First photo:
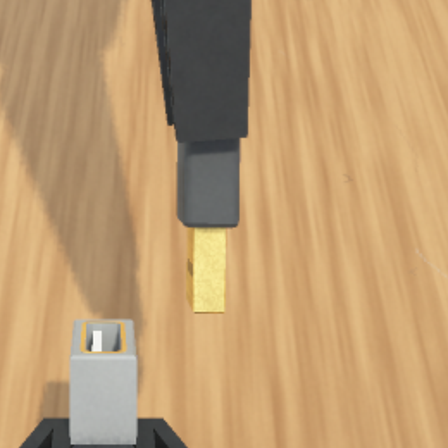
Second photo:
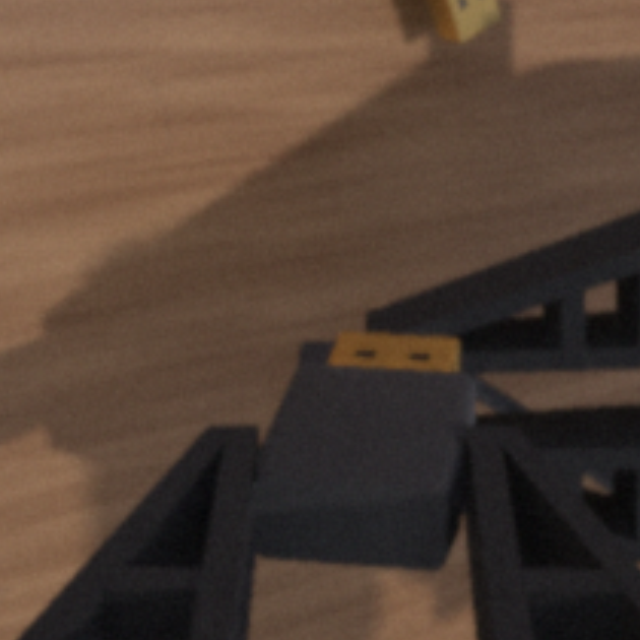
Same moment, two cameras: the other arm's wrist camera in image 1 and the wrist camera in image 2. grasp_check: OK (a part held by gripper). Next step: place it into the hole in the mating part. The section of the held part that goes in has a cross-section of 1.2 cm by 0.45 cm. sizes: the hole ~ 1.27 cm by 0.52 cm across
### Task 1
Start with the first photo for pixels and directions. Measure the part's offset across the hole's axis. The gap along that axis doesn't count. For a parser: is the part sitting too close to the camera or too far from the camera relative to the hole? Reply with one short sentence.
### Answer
It is too close to the camera.
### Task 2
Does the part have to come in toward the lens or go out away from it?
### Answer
out
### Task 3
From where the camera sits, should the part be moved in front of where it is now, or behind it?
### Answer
behind
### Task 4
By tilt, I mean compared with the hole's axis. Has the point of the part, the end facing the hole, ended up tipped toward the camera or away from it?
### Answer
Toward the camera
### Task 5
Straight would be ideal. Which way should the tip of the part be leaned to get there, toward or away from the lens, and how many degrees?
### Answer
Away from the lens, 7°
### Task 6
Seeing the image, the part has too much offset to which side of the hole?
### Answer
The right
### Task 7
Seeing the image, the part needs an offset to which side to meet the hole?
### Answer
The left
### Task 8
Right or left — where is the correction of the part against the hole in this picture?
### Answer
Left
